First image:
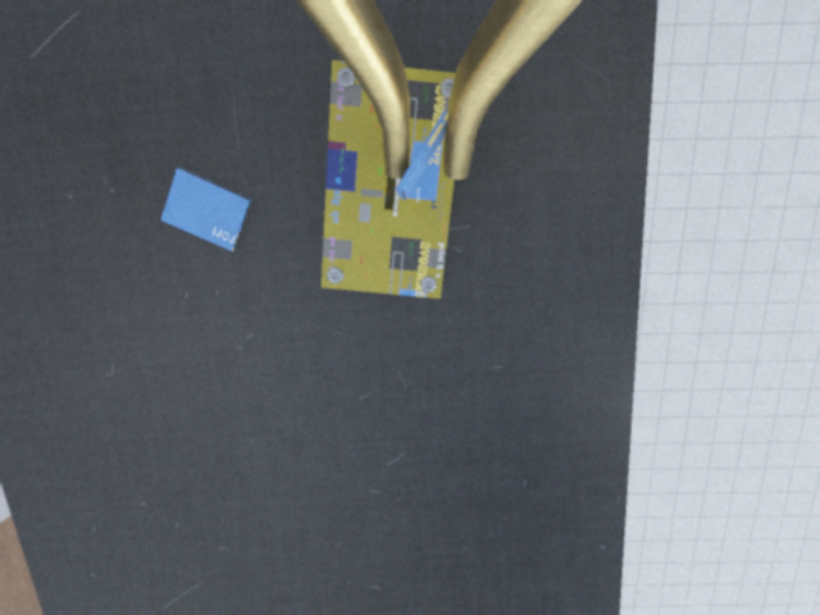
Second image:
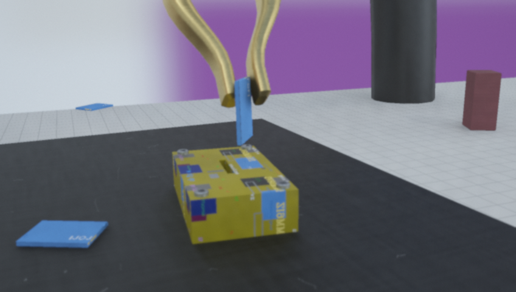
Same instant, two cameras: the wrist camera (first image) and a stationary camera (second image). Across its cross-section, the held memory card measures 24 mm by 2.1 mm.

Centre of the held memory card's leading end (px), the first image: (421, 169)
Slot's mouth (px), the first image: (391, 174)
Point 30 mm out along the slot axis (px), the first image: (387, 165)
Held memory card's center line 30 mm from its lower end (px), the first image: (422, 153)
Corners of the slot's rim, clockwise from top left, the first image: (389, 138), (399, 139), (393, 209), (384, 209)
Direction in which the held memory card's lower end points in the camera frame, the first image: [0.01, -0.19, 0.98]
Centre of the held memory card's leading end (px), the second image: (245, 140)
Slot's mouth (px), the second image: (226, 166)
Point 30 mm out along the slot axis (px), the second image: (224, 108)
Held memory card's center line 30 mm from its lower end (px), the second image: (242, 82)
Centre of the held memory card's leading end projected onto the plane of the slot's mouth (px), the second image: (245, 163)
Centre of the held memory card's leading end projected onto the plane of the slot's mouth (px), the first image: (420, 172)

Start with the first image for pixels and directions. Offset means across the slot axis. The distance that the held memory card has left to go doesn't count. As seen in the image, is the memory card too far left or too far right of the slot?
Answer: Too far right

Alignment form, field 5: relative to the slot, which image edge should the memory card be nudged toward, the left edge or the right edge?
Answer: Left edge

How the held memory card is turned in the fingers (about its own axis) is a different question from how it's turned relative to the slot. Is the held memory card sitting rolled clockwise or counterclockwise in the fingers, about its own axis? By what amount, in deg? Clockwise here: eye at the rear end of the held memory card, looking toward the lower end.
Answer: Clockwise, 32°

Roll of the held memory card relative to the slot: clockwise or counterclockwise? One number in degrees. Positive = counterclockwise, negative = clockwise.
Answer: -27

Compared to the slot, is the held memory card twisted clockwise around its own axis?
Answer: Yes

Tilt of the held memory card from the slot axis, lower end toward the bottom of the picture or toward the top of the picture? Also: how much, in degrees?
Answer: Down, 2°

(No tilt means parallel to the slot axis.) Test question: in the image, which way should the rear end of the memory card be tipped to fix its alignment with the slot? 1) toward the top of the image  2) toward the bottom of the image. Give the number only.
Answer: 2
